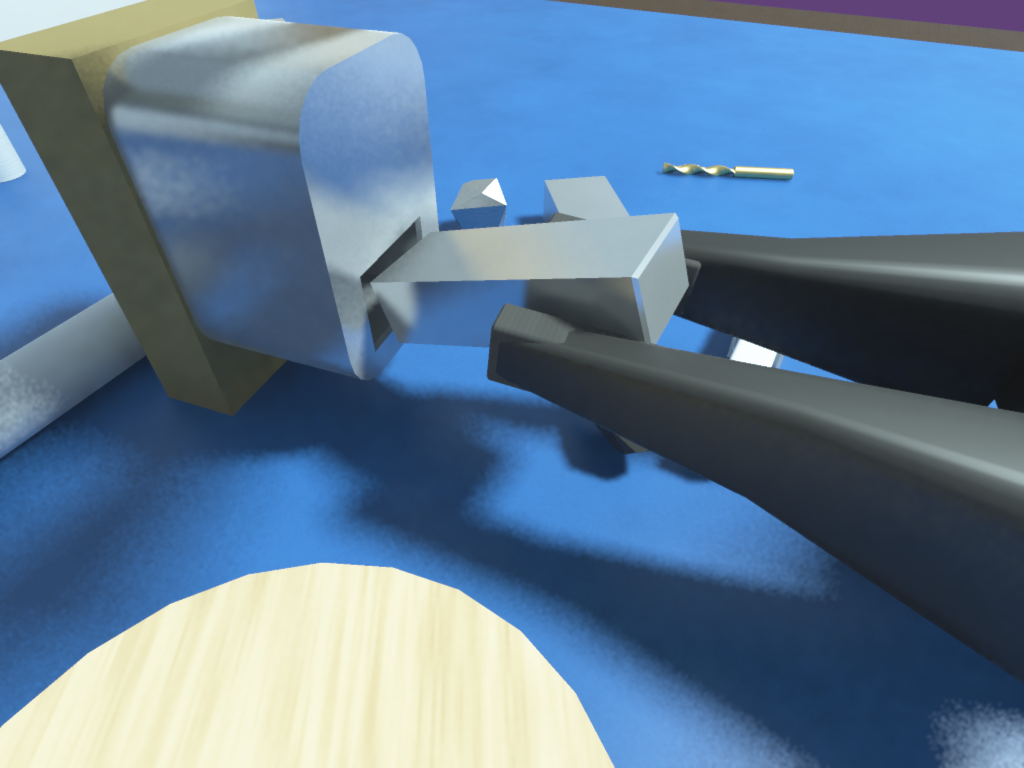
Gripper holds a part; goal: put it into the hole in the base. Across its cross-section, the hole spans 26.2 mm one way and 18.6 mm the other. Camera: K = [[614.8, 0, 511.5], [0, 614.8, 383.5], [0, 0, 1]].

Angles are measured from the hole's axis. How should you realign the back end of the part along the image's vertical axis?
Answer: Tilt it down
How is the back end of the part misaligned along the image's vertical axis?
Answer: Tilted up
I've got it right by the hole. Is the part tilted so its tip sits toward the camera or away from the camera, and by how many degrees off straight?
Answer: Tip away from the camera, 17.8°
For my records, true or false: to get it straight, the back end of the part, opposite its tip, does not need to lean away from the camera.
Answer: False
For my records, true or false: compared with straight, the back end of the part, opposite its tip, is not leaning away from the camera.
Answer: True
